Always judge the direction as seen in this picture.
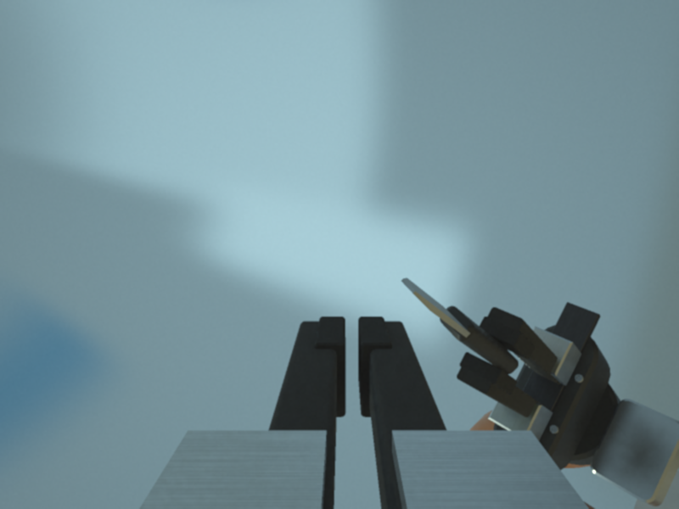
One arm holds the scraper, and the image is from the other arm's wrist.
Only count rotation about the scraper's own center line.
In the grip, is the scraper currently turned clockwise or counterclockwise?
clockwise
